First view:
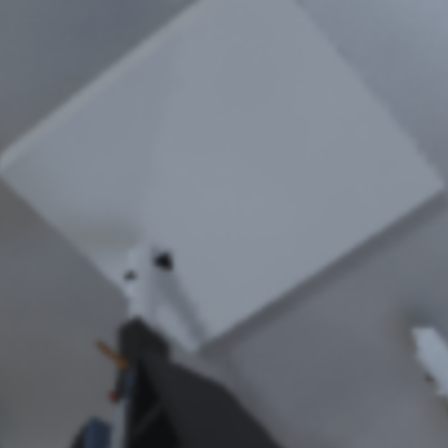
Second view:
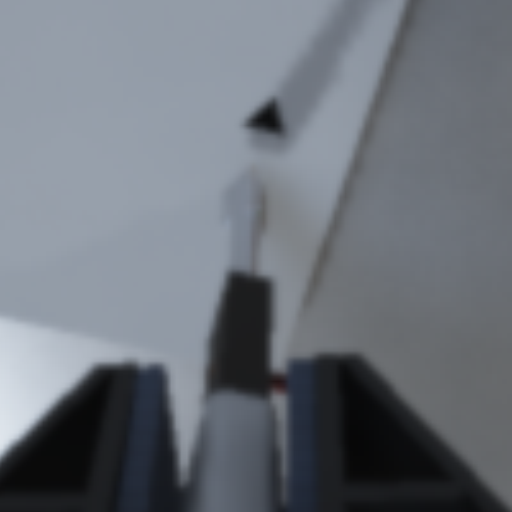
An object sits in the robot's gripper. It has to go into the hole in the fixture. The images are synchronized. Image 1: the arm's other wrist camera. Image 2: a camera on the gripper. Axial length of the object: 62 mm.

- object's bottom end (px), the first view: (142, 247)
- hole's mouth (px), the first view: (163, 261)
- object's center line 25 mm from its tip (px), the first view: (143, 344)
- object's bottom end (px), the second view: (248, 181)
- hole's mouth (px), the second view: (267, 119)
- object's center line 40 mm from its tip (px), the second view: (233, 435)
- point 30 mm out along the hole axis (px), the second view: (260, 280)
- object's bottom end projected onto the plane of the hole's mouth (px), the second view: (249, 169)
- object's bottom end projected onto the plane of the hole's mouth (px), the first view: (142, 238)

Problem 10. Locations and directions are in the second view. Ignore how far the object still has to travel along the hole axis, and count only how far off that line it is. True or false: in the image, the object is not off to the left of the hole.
False

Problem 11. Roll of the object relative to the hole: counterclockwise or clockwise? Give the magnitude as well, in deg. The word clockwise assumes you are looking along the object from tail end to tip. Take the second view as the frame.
Unclear from this view: probably between 13 degrees clockwise and 17 degrees counterclockwise. A closer look or another angle would help.

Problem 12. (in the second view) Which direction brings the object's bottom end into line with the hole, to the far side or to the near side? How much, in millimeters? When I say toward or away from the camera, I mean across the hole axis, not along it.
near side, 5.8 mm

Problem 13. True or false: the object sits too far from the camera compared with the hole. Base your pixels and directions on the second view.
True

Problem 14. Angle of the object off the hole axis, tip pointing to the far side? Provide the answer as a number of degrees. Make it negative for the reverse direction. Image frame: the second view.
0

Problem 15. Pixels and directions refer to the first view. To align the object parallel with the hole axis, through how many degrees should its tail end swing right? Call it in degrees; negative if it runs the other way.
0
